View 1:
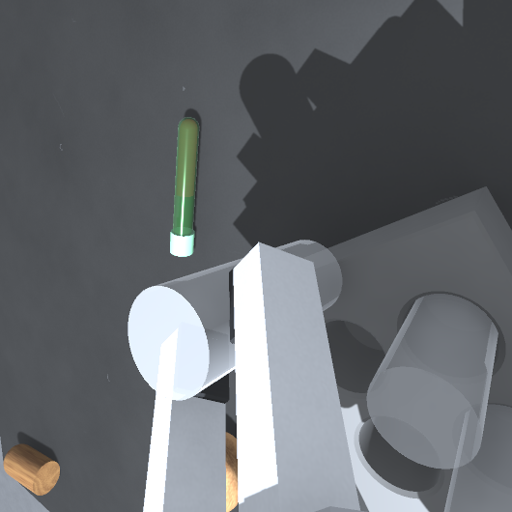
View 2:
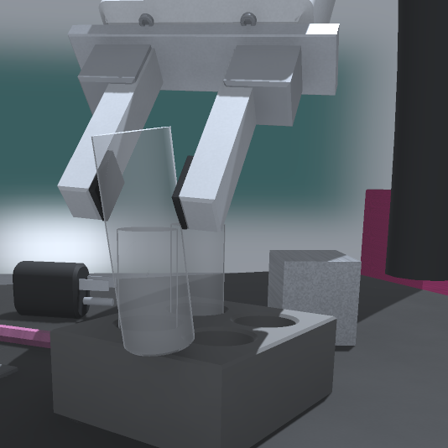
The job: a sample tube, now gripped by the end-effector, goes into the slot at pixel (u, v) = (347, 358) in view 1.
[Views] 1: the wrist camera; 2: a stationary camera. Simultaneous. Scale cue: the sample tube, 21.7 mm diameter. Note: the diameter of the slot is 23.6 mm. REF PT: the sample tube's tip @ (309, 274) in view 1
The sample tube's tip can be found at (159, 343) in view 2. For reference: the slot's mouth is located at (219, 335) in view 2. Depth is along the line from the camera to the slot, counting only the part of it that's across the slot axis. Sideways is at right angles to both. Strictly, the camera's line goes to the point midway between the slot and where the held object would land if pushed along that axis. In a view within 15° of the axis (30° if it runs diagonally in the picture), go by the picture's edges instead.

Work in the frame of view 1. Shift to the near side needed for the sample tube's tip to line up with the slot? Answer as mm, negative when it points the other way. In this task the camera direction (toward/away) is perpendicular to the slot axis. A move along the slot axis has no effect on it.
-15.4
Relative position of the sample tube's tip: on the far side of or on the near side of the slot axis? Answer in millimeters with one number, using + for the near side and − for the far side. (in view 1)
15.4
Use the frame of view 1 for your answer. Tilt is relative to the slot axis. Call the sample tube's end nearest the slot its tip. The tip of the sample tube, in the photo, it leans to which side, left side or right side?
right
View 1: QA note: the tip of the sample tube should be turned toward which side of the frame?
Left
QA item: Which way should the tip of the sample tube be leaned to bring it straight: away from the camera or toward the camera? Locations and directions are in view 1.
The tip should be leaned 6° toward the camera.
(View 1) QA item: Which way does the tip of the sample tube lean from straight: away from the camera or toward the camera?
The tip leans 6° away from the camera.
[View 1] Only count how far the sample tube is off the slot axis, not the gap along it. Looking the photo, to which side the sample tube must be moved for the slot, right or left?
Right
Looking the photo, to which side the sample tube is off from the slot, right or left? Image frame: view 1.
Left
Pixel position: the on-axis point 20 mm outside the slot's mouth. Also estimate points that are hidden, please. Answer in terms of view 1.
(321, 396)
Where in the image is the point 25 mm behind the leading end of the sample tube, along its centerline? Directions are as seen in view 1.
(266, 295)
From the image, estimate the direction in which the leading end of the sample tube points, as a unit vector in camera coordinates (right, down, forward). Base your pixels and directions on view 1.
[0.60, -0.03, 0.80]
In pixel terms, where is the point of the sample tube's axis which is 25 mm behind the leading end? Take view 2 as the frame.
(148, 263)
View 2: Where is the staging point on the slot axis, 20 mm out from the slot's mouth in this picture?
(220, 277)
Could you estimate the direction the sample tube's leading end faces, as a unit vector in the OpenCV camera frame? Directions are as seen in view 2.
[0.11, 0.94, 0.32]
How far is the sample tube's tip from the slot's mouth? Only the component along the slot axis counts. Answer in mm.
2.8 mm
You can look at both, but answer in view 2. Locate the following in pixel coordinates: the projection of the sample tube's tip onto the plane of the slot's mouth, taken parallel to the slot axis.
(159, 352)
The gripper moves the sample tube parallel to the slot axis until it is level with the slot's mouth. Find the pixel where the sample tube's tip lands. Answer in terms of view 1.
(313, 271)
